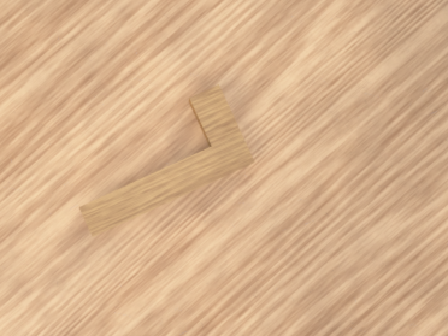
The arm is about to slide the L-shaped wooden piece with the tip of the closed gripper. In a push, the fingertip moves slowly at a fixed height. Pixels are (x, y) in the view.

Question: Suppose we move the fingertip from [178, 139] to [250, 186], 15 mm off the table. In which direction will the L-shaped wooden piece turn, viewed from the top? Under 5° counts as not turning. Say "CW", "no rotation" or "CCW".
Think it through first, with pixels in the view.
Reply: In the view, it goes mostly right.
The center of mass is at [178, 168].
The push's line passes above the center of mass.
Pushing right, above the center of mass, turns it clockwise.
Answer: CW
